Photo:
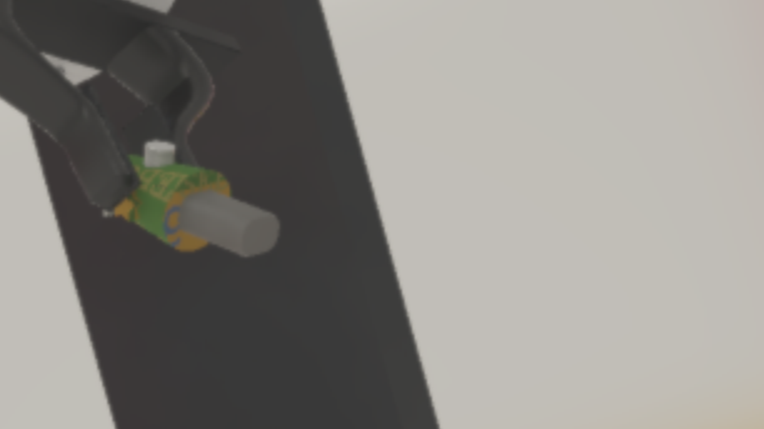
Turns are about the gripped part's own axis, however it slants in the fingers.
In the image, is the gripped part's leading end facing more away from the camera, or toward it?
toward
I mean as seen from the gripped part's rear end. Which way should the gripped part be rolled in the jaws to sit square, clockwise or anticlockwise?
anticlockwise
